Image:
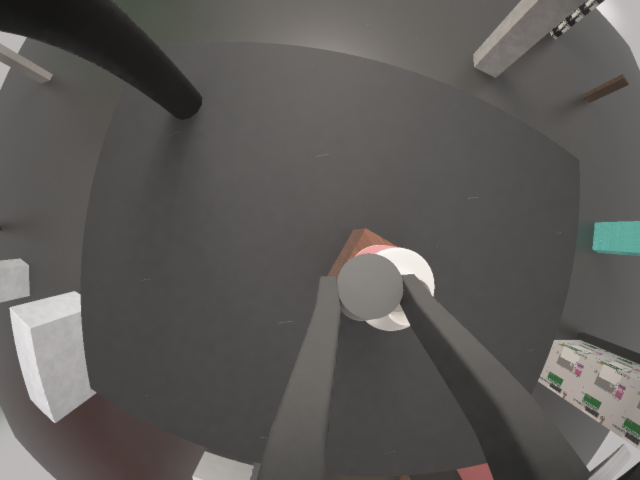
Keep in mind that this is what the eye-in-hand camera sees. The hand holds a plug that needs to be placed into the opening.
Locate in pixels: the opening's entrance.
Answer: (410, 301)

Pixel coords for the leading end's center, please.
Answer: (361, 295)

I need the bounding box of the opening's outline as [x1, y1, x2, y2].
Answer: [388, 278, 431, 323]

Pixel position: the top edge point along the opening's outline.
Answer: (411, 278)

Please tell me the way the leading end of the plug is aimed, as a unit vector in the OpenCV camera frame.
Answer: [-0.02, 0.39, 0.92]

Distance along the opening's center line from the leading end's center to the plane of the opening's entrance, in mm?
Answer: 15.5 mm

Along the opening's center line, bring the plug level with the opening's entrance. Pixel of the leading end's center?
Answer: (357, 290)

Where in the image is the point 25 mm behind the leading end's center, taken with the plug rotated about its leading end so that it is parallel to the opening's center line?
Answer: (370, 308)

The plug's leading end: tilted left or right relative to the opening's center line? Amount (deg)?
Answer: left, 1°

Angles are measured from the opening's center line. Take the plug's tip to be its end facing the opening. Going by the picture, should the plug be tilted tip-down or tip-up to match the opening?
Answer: tip-up

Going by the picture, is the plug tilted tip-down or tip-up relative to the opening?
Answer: tip-down

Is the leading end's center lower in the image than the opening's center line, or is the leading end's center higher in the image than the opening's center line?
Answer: higher

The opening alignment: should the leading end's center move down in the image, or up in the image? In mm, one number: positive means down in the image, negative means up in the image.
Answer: 8.7

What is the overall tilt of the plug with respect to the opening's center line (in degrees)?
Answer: 24°

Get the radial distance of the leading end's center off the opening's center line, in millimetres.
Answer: 36.8 mm
